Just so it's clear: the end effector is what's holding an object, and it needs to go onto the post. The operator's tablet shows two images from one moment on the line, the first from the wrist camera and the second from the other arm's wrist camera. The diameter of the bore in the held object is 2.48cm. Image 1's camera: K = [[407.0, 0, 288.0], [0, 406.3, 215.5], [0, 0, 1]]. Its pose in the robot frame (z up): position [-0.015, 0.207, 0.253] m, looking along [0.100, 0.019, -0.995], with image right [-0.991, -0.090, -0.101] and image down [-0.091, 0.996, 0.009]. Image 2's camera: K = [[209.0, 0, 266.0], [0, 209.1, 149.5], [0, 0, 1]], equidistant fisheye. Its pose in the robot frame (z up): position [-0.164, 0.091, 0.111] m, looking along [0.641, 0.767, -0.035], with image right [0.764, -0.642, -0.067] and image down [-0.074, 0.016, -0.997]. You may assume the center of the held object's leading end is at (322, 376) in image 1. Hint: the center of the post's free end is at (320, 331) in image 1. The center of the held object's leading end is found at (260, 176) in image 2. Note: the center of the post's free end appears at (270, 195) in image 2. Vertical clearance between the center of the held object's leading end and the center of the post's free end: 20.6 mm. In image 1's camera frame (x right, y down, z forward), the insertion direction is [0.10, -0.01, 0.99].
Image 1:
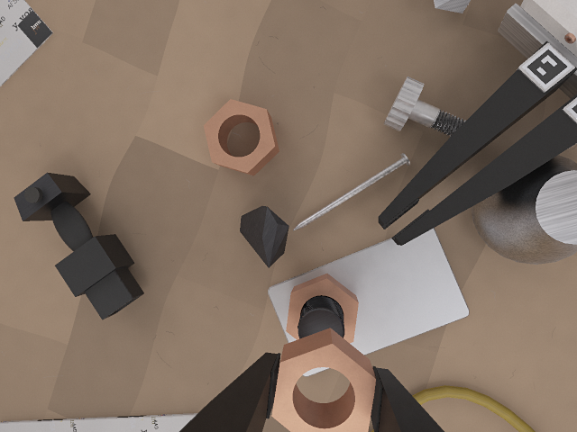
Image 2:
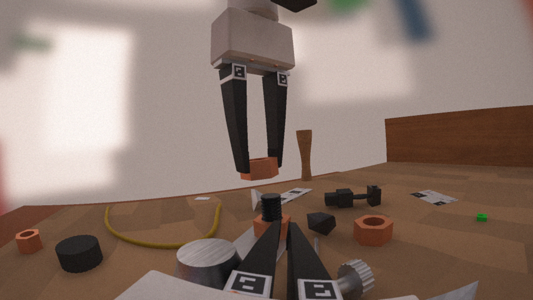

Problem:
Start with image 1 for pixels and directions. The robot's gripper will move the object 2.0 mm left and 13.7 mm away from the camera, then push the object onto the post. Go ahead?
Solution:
No. That move goes the wrong way. Swing the object's rear end 2.3 degrees left, pivoting on its leading end. Shift the object 2.0 mm left and 13.7 mm towards the camera. Then slide it straight on.
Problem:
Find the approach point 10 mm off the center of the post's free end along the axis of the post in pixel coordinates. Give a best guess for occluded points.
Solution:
(320, 337)
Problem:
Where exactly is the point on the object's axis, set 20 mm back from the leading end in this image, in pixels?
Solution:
(323, 397)
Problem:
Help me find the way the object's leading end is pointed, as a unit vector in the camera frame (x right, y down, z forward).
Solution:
[0.06, -0.04, 1.00]
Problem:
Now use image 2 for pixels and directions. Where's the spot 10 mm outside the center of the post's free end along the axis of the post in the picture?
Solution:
(270, 186)
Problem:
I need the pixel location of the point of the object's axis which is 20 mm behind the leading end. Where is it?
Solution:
(258, 159)
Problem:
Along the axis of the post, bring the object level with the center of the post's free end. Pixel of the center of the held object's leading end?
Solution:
(261, 194)
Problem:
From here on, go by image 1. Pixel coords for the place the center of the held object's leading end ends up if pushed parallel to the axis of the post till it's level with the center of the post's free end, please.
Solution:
(323, 359)
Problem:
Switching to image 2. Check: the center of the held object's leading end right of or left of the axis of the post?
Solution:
Left
